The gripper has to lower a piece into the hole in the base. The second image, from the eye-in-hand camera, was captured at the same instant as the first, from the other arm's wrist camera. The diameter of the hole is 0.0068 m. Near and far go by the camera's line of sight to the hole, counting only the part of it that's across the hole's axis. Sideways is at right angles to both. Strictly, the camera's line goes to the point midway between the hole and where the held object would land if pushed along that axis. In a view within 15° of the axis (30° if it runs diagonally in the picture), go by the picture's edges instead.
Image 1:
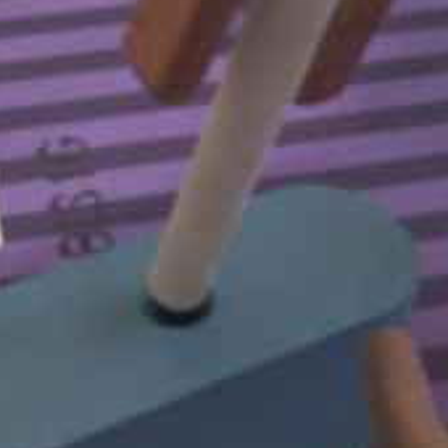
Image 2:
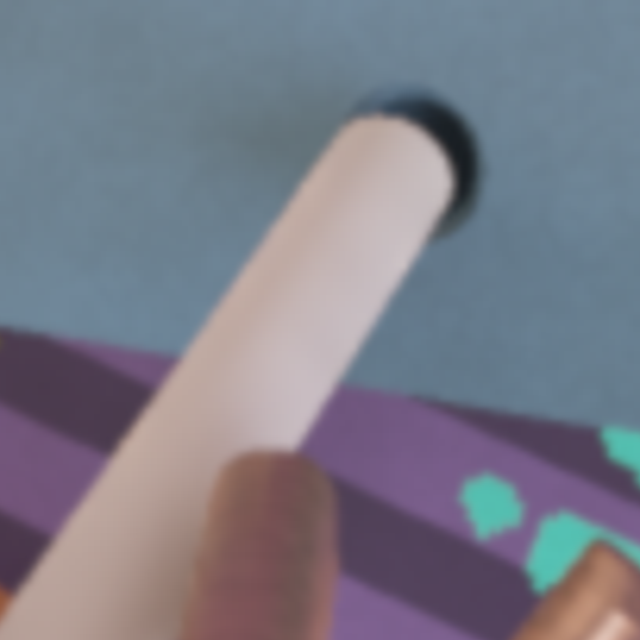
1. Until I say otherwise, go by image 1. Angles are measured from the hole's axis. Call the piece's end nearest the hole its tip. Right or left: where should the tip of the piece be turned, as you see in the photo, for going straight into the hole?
right
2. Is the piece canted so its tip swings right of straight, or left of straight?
Left
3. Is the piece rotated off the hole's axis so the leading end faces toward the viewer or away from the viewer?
away
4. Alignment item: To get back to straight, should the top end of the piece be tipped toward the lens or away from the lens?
The top end should be tipped 13° away from the lens.
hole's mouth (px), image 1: [177, 301]
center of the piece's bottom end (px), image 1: [177, 284]
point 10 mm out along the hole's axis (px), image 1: [177, 232]
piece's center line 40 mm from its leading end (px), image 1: [283, 24]
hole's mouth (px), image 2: [409, 164]
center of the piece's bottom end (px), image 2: [389, 173]
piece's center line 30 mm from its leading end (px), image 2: [167, 513]
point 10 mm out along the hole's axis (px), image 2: [326, 203]
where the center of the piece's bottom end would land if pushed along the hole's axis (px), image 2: [410, 164]
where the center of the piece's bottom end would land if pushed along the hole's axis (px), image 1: [177, 301]
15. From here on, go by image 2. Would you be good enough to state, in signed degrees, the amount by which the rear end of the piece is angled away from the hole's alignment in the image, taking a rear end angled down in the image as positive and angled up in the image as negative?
+18°
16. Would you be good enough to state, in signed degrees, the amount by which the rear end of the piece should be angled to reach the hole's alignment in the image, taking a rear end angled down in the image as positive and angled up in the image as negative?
-18°
